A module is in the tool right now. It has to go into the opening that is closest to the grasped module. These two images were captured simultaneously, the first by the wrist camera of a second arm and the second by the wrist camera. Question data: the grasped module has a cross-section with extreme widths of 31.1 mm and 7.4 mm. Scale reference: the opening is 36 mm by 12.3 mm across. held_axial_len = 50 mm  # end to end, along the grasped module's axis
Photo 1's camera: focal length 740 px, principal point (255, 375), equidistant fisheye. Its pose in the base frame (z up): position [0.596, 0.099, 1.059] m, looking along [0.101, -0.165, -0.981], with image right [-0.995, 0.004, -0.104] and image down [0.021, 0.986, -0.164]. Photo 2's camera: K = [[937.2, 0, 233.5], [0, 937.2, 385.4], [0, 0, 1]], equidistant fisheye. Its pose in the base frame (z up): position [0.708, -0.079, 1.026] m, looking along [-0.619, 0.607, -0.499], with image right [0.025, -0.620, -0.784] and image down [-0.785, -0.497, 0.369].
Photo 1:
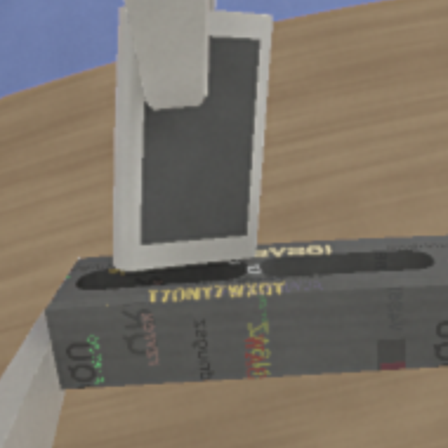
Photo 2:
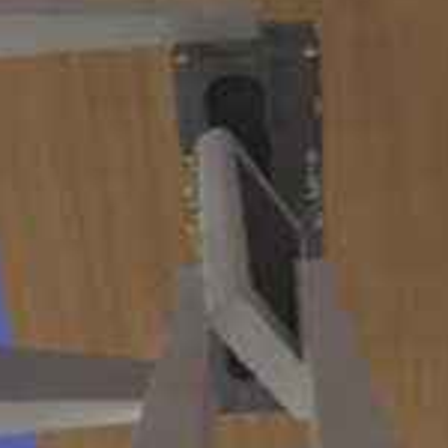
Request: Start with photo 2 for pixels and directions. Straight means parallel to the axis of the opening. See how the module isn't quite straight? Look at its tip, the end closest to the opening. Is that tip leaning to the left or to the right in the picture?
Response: Left
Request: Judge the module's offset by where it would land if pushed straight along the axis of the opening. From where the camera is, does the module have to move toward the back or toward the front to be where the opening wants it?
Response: front
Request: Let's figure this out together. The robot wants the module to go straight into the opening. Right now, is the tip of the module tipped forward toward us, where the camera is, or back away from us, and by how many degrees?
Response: Forward toward us, 8 degrees.
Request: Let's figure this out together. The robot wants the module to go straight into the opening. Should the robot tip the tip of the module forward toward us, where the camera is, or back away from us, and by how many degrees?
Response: Back away from us, 8 degrees.
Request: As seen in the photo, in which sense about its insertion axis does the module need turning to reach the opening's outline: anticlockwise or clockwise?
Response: clockwise
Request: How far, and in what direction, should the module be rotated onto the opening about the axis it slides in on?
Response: 30 degrees clockwise
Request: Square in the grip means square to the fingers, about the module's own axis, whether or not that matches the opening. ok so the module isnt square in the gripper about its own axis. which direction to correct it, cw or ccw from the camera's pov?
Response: cw
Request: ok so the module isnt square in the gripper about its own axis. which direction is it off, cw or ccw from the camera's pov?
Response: ccw
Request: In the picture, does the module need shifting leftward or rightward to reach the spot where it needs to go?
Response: It needs shifting leftward.
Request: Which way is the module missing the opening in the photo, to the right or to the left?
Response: It's missing it to the right.
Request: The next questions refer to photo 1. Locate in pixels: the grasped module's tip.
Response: (186, 259)
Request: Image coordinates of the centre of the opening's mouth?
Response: (161, 274)
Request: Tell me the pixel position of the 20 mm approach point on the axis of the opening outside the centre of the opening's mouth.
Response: (150, 179)
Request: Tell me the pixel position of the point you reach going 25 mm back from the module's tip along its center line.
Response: (191, 138)
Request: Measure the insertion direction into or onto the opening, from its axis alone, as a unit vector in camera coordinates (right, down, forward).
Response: [0.07, 0.88, 0.47]
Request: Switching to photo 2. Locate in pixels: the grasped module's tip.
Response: (249, 187)
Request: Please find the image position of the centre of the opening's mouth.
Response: (239, 158)
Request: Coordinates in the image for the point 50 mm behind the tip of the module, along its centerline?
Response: (273, 361)
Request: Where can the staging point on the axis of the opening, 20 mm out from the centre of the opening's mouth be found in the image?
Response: (240, 204)
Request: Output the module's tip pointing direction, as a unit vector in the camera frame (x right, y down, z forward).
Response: [-0.06, -0.72, 0.70]
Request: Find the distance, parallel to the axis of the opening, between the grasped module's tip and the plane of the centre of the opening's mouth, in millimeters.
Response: 2.3 mm
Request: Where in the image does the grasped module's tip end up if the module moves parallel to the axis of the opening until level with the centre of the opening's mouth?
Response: (249, 181)
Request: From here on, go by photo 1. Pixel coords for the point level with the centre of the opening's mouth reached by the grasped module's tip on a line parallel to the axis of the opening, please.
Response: (187, 269)
